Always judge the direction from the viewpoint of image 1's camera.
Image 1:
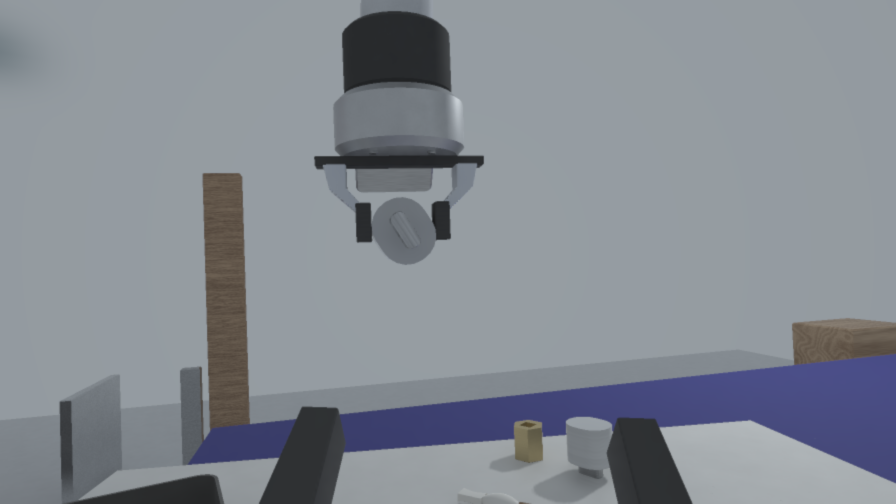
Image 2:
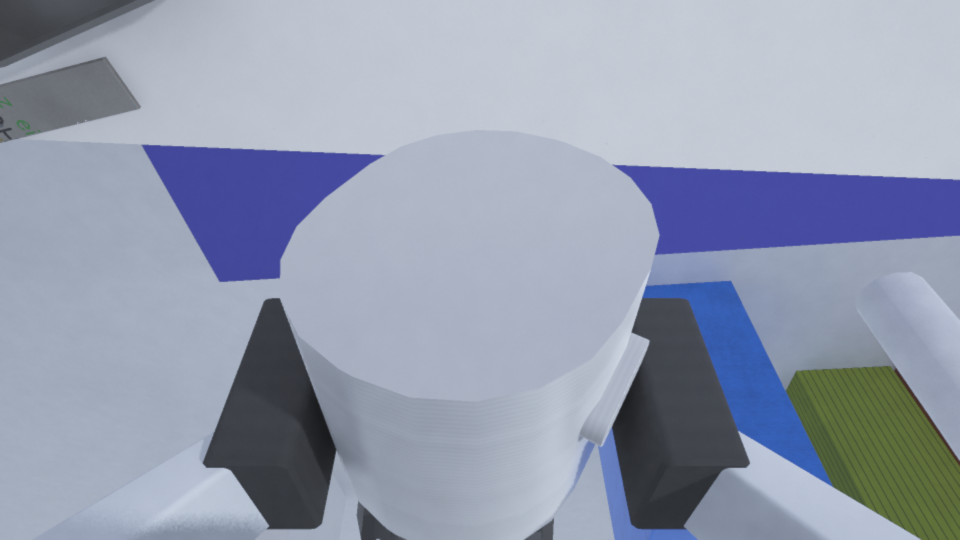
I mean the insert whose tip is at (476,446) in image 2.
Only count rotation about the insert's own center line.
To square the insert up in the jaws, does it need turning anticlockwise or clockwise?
Clockwise
